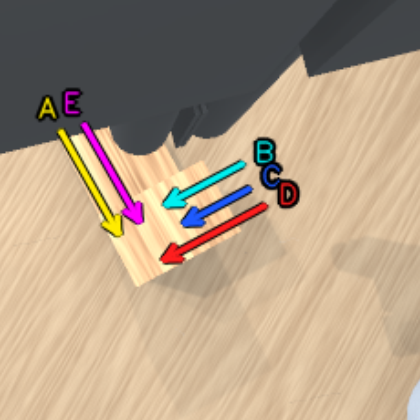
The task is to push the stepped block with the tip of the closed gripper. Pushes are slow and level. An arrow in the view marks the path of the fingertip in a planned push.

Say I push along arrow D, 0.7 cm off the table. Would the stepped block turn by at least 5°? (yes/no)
yes
